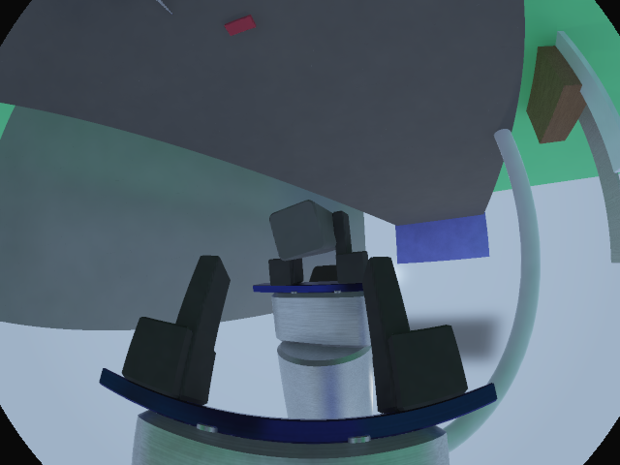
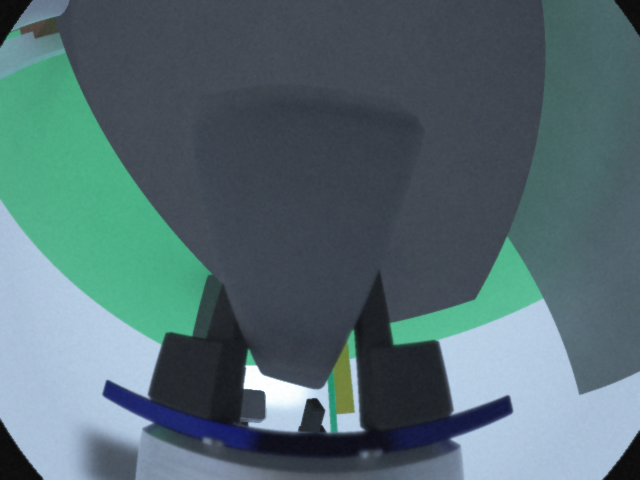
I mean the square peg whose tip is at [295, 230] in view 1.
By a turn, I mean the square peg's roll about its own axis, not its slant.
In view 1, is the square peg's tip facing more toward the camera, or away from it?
Toward
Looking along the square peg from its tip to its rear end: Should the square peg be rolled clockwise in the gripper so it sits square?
Yes
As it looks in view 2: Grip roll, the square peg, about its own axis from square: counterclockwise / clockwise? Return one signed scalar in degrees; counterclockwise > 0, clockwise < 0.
-11.3
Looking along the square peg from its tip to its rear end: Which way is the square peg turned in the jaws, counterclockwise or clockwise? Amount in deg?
Counterclockwise, 11.3°
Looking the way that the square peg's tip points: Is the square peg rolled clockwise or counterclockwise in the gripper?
Clockwise
